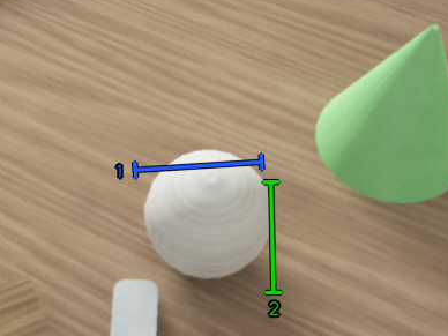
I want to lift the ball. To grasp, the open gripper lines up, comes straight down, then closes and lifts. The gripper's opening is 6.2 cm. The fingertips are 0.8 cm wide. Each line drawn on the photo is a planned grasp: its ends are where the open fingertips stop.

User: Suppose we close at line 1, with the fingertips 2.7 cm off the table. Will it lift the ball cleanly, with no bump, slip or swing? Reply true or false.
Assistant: false
